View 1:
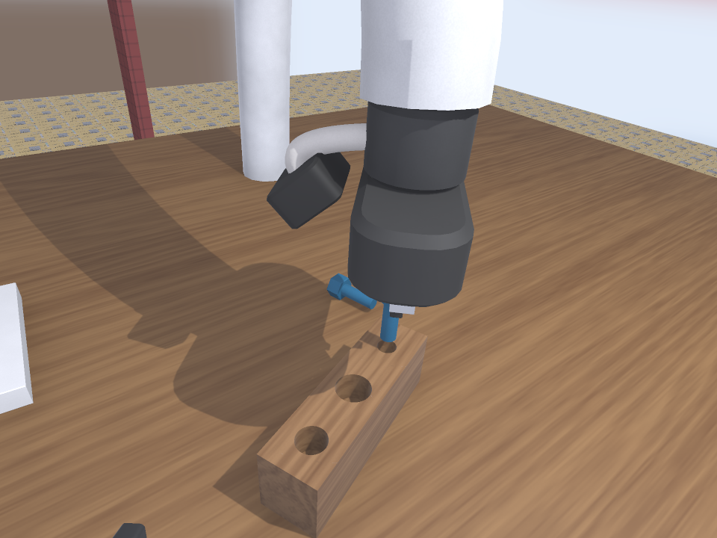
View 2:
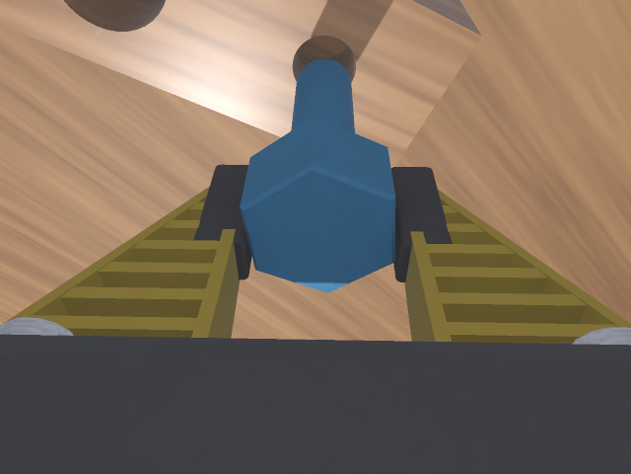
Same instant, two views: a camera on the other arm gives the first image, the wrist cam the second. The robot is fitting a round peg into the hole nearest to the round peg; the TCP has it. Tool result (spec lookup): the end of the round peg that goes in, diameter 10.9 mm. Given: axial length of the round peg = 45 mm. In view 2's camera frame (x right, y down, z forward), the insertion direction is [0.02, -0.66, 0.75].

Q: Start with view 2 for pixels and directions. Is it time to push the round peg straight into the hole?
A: Yes. It's lined up and straight, so slide it straight in.
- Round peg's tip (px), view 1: x=388, y=336
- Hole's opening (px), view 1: x=386, y=346
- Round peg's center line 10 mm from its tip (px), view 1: x=389, y=325
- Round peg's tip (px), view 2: x=323, y=85
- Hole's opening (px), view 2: x=324, y=67
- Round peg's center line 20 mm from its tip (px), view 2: x=322, y=138
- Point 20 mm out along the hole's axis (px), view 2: x=323, y=113
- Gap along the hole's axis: 9 mm
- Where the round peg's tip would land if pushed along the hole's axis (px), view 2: x=324, y=67
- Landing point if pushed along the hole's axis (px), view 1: x=386, y=346
